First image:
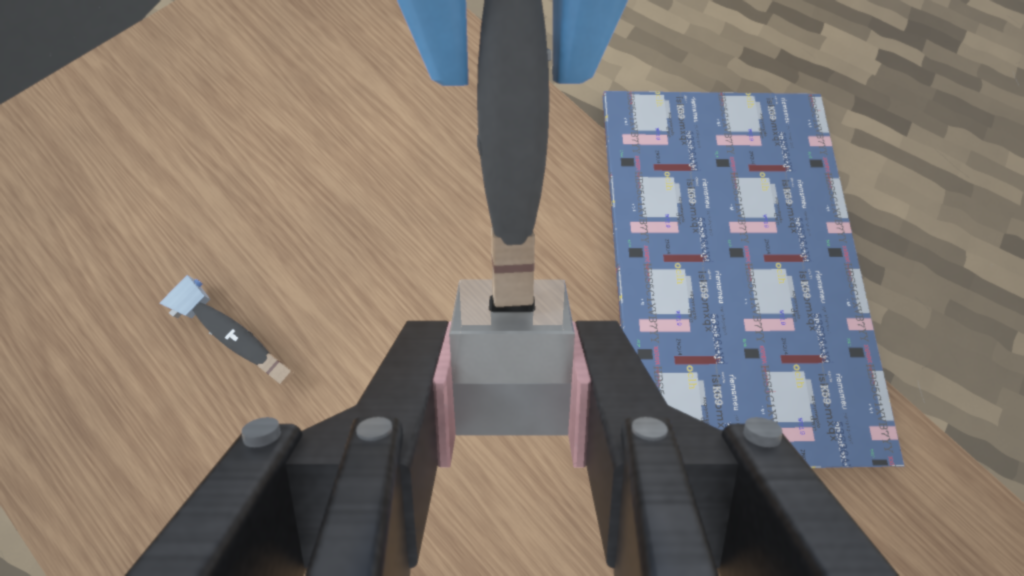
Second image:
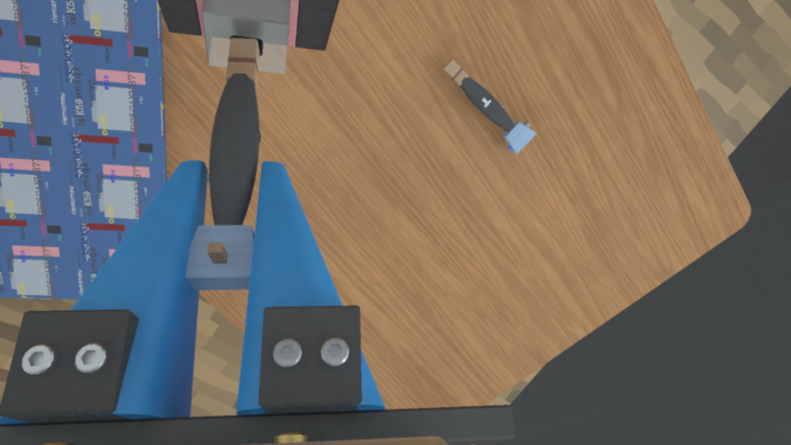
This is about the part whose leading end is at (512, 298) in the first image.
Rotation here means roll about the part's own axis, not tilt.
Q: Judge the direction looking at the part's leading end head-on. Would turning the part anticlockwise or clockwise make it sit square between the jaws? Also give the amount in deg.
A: 0°
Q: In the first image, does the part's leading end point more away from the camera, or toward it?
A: Away
